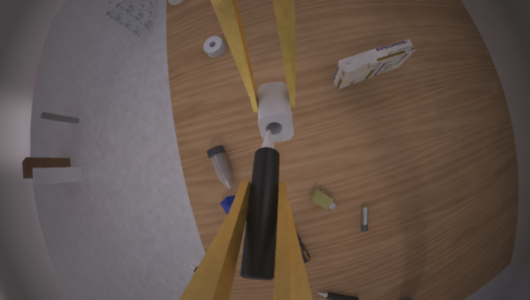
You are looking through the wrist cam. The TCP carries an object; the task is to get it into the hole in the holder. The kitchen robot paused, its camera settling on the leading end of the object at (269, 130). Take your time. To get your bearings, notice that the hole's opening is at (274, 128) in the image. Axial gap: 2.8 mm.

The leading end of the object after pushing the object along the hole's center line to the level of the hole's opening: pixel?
(269, 128)

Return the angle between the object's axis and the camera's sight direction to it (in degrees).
44.4 degrees

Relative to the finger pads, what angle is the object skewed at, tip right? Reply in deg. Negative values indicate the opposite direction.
0.0

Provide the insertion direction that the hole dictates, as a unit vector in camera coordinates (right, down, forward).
[-0.01, -0.76, 0.65]

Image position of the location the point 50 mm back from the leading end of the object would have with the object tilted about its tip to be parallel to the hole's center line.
(271, 191)

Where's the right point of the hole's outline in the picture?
(282, 128)

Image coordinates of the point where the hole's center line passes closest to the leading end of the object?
(274, 131)

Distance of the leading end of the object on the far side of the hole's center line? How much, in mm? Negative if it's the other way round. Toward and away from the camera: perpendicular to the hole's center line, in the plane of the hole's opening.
-1

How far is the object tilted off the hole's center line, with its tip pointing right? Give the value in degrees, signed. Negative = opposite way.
4.6

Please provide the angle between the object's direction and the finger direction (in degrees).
27.3 degrees

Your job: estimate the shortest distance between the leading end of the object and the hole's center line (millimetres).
4 mm
